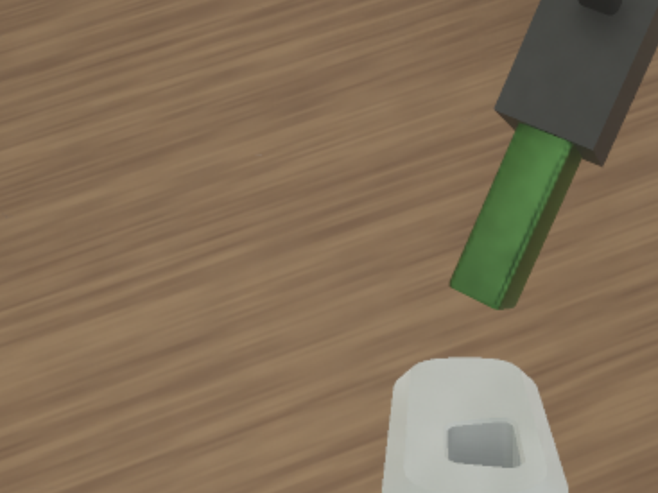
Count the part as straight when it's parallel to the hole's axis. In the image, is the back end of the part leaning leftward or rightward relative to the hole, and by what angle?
Rightward, 23°
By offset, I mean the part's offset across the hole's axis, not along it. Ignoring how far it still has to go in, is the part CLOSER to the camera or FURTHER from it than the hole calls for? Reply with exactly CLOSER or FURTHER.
FURTHER
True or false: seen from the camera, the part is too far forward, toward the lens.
False
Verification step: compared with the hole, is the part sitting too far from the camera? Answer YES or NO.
YES
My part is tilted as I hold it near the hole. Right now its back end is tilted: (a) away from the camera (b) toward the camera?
a
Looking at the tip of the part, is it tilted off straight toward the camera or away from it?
Toward
